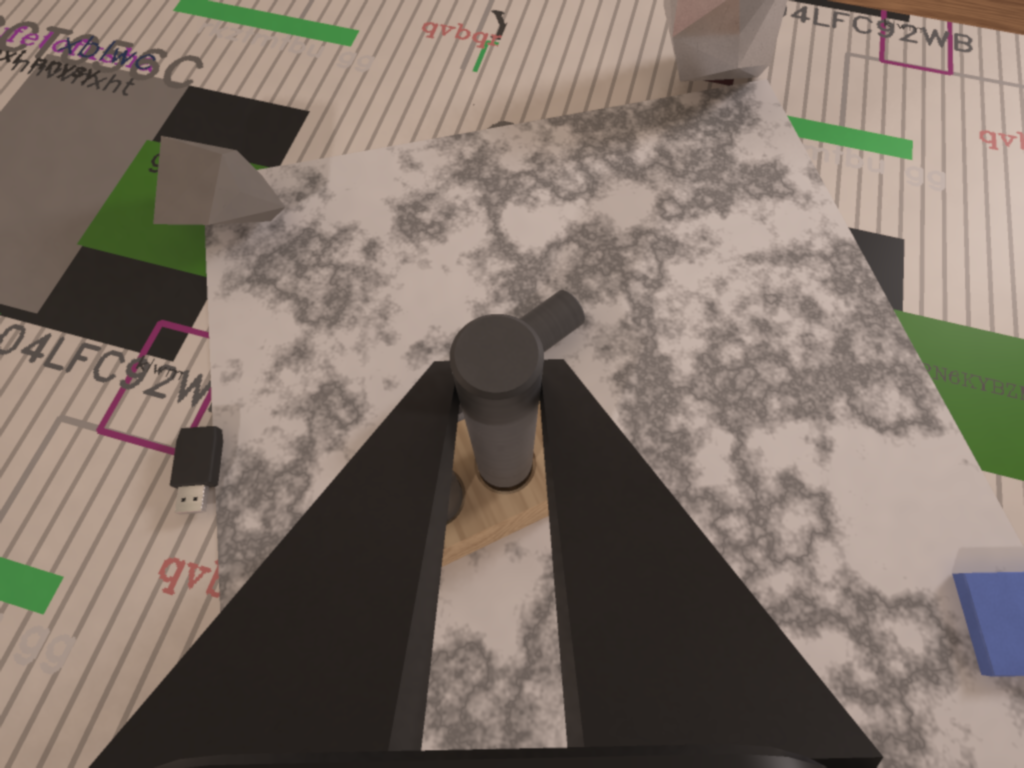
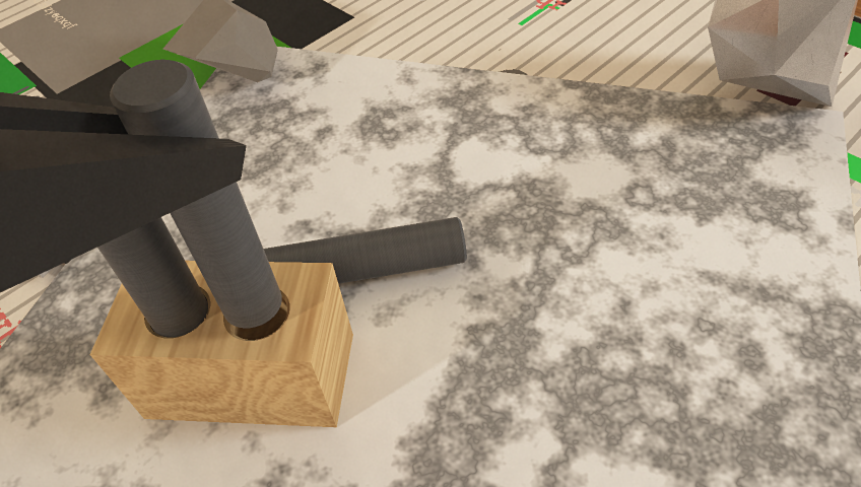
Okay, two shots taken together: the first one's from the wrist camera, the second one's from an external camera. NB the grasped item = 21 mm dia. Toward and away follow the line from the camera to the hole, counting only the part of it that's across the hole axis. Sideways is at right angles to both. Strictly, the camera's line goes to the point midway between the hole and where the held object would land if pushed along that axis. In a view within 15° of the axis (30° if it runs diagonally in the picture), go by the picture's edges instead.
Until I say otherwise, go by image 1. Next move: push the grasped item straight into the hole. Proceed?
Yes. It's lined up and straight, so slide it straight in.
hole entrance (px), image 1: (505, 463)
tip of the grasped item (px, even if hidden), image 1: (504, 460)
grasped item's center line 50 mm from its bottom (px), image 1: (501, 419)
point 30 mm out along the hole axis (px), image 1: (503, 442)
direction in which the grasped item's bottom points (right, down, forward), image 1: [0.00, 0.37, 0.93]
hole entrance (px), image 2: (256, 312)
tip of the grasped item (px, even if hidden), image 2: (253, 305)
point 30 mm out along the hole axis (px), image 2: (232, 260)
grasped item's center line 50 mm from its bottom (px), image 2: (209, 209)
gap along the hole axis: 0.43 cm
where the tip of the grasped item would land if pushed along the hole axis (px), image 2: (256, 312)
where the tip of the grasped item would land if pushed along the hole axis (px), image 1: (504, 463)
